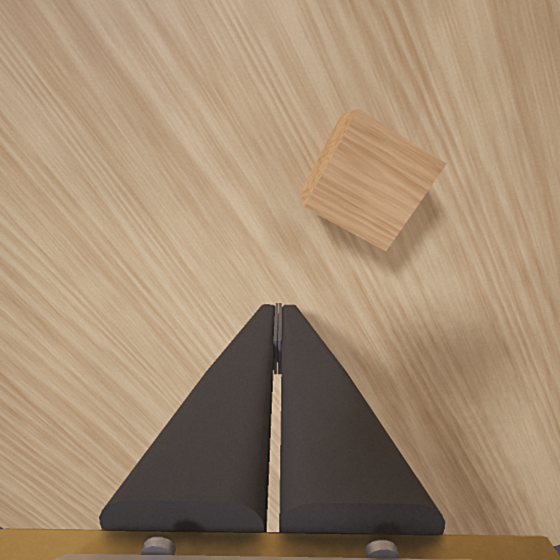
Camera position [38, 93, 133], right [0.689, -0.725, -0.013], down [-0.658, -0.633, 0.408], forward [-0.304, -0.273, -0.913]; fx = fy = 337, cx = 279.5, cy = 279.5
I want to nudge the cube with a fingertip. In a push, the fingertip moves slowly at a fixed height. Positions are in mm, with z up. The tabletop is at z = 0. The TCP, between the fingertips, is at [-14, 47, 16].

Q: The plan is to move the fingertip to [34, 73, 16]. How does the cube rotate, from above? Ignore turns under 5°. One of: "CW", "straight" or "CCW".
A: CW
